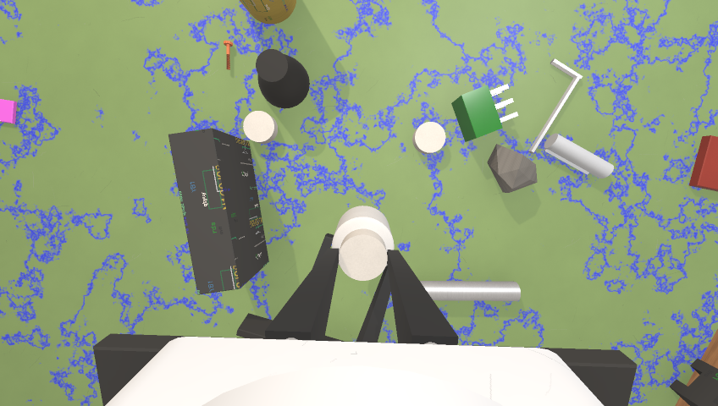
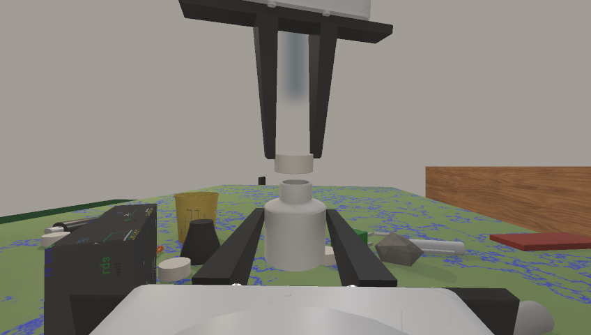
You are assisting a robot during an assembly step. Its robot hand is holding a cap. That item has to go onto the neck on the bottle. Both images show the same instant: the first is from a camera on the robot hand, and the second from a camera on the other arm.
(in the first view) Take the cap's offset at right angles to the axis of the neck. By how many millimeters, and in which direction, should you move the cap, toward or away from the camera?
6.1 mm away from the camera
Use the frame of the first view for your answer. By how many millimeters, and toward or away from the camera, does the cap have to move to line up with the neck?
6.1 mm away from the camera.
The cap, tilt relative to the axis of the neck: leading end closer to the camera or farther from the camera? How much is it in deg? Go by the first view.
0 degrees
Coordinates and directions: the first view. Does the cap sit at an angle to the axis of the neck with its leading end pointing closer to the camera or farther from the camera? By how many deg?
0 degrees
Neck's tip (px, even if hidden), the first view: (362, 256)
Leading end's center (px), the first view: (363, 250)
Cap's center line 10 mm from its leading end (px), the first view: (362, 257)
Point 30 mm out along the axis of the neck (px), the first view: (362, 278)
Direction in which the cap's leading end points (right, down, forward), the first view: [0.02, -0.19, 0.98]
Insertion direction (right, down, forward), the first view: [0.02, -0.19, 0.98]
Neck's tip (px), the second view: (295, 182)
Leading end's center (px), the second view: (293, 171)
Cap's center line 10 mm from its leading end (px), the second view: (293, 156)
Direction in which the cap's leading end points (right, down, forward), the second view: [-0.01, 0.99, 0.12]
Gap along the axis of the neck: 6.5 mm
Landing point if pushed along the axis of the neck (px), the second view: (293, 180)
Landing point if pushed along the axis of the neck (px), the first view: (363, 246)
